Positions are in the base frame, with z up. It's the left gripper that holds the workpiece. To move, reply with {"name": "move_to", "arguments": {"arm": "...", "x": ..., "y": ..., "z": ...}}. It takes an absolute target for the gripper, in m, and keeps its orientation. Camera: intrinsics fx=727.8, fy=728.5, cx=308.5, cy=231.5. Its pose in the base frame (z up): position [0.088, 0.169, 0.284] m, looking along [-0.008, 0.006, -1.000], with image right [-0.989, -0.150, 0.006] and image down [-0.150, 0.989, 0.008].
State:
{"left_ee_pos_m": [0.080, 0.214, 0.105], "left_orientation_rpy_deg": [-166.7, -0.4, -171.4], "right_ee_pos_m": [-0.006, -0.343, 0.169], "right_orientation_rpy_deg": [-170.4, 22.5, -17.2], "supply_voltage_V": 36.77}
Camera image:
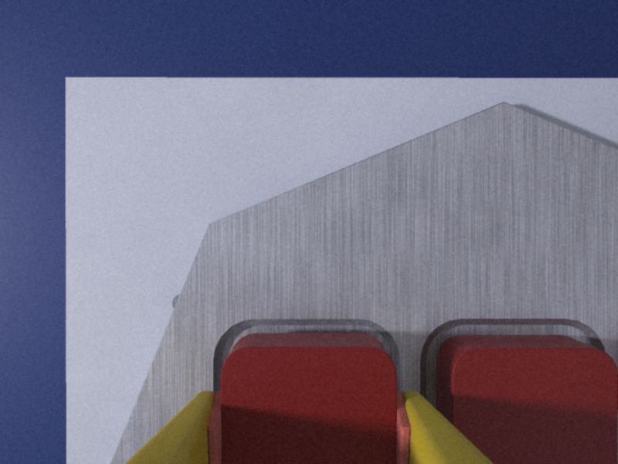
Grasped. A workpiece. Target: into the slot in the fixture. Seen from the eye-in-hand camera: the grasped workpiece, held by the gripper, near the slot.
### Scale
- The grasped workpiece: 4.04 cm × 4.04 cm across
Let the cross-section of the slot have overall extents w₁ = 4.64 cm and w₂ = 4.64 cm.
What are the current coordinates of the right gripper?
[-0.006, -0.343, 0.169]
